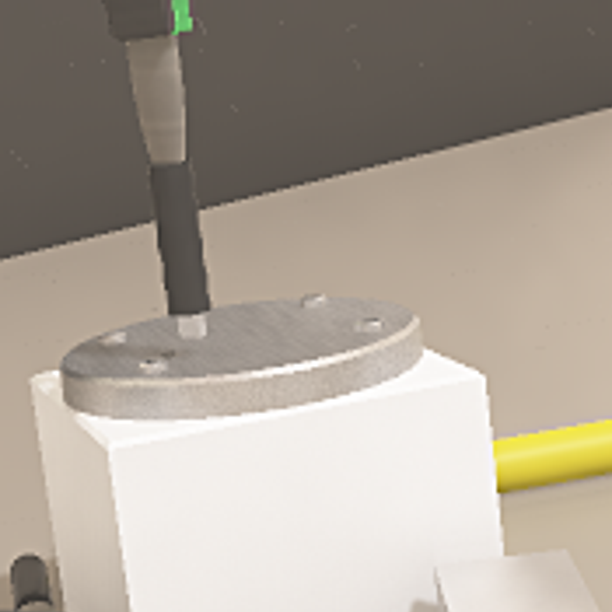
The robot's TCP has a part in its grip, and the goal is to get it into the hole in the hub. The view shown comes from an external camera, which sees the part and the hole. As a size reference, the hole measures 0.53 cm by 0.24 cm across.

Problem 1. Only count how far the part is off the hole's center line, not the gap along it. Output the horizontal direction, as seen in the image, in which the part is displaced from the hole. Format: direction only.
right
